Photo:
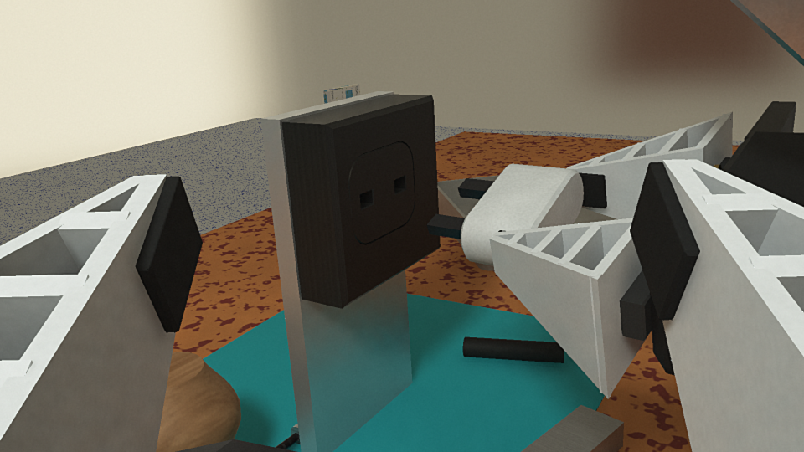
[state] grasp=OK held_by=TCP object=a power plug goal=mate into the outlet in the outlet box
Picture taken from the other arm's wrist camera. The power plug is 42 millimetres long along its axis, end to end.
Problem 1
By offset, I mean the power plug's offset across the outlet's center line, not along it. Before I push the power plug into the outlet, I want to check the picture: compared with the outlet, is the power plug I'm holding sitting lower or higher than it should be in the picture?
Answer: lower
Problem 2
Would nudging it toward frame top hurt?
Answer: No
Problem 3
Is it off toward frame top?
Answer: No
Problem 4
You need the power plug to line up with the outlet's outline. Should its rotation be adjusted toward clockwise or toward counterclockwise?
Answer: It should be adjusted toward clockwise.
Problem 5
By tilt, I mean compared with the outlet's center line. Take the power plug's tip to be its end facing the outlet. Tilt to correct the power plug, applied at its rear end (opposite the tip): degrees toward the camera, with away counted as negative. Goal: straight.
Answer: -3°
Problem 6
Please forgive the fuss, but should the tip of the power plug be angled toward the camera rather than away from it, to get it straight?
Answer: Yes
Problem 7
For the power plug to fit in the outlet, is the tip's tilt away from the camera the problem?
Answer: Yes
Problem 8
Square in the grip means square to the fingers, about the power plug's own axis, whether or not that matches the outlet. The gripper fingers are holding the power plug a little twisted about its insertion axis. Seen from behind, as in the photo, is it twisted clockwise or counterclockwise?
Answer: Counterclockwise
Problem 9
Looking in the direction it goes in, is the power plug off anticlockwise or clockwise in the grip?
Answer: anticlockwise
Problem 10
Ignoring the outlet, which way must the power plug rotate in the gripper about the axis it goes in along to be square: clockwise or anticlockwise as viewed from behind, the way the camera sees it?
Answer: clockwise
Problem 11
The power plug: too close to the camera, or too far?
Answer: Too close
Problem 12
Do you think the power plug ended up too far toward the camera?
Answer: Yes
